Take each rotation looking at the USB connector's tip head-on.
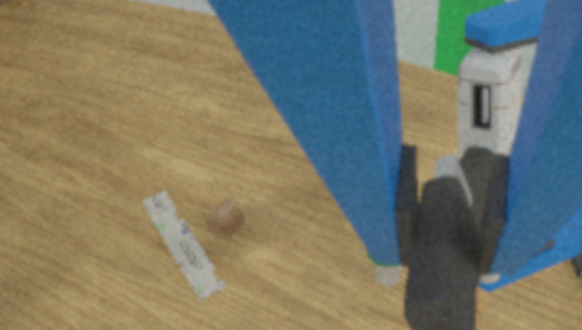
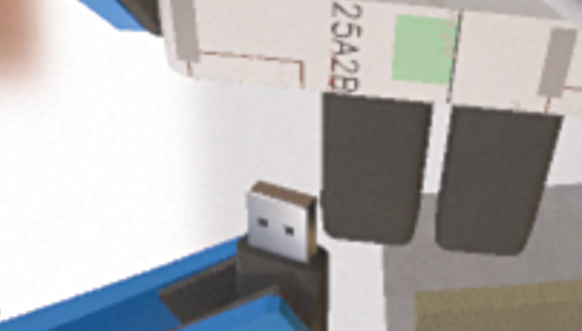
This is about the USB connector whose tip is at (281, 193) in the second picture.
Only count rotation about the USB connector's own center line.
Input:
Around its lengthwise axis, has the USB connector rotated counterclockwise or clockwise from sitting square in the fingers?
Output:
Clockwise
